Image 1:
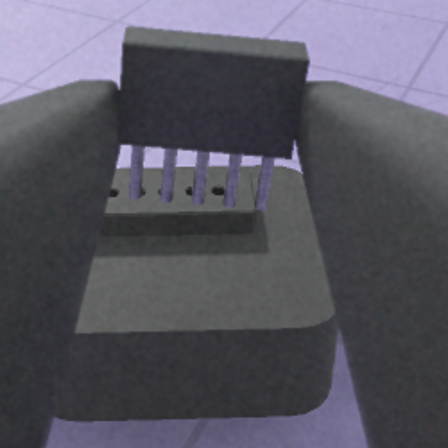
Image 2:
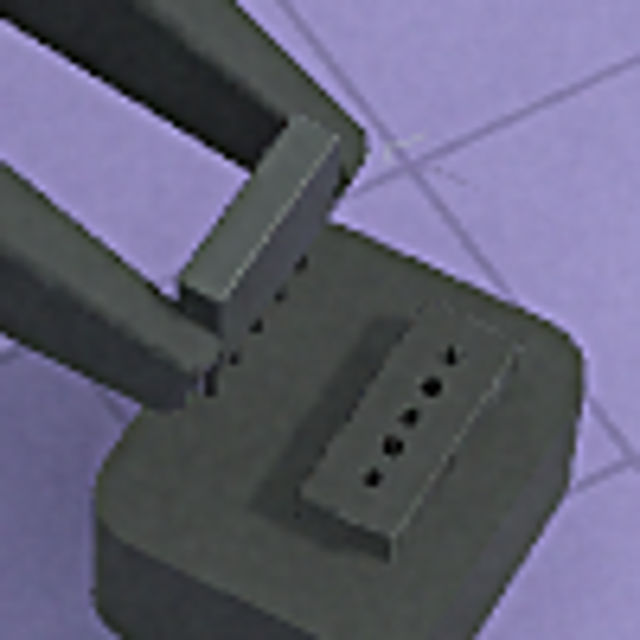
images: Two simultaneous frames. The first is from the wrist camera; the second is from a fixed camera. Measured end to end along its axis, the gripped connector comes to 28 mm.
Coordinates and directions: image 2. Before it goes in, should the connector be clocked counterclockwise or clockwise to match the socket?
counterclockwise

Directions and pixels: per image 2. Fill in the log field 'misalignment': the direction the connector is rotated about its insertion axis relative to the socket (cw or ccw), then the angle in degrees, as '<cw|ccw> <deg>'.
cw 2

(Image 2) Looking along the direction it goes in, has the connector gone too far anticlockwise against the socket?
No

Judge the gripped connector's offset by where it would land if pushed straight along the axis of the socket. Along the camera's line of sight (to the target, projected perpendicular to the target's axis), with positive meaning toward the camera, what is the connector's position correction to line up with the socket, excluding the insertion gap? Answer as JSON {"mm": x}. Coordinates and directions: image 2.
{"mm": 2.5}

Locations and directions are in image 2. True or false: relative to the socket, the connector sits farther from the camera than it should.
True

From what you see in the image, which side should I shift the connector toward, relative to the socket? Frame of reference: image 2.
The right

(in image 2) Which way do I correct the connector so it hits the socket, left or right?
right

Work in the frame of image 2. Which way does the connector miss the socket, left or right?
left

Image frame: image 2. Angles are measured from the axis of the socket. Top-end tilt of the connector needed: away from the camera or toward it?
The top end needs tilting 6° away from the camera.

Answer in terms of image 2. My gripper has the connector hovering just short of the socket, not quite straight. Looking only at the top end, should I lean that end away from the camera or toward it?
Away from the camera.
